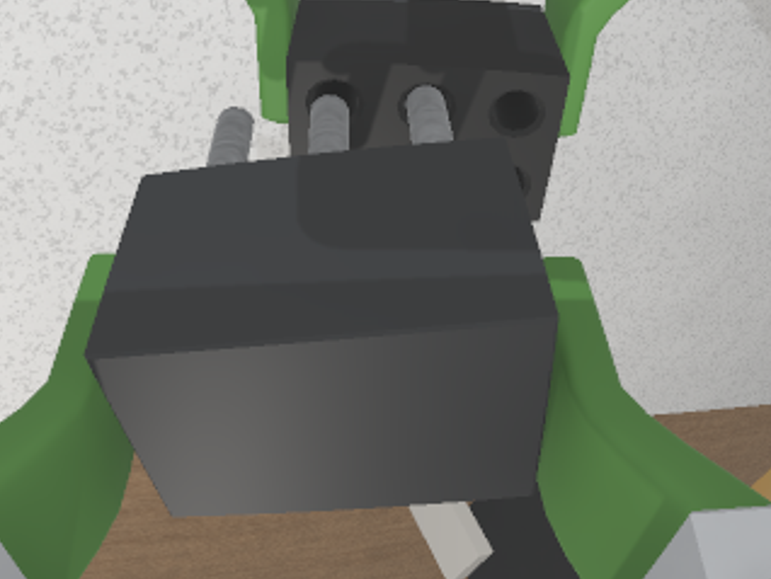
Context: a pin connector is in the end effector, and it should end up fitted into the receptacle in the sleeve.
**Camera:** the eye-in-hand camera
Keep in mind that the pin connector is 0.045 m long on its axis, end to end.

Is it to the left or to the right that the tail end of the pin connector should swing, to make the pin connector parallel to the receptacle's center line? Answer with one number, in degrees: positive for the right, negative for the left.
-2.9
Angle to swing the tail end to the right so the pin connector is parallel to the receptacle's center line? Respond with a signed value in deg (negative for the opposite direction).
-2.9
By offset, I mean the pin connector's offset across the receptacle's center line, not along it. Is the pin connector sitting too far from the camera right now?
No
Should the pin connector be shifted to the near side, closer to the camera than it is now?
No
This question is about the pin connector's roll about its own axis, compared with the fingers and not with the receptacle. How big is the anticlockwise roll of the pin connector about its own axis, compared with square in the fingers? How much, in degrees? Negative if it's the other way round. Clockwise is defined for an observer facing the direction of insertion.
7.5
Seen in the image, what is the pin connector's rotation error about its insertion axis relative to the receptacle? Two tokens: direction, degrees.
anticlockwise 7.5
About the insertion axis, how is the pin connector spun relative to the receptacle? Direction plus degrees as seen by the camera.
CCW 7.5°
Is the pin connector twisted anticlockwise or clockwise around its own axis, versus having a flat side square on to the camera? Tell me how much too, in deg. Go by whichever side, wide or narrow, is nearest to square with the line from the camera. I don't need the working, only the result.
Anticlockwise, 7.5°
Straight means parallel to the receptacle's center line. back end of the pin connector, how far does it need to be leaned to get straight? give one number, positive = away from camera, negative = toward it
+2.1°
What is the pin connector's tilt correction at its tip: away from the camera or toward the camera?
The tip needs 2.1° toward the camera.
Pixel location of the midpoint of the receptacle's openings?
[423, 145]
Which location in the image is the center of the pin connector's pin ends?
[335, 151]
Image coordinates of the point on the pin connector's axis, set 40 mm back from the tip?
[333, 389]
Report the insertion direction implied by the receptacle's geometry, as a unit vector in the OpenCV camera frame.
[0.08, -0.75, 0.66]
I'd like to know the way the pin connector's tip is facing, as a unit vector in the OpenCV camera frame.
[0.03, -0.72, 0.69]
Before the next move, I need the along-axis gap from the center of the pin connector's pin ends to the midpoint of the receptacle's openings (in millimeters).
4.5 mm
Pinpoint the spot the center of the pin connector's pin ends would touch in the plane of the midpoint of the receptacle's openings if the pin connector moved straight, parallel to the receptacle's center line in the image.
[337, 132]
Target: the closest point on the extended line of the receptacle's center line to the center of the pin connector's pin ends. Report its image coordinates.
[424, 163]
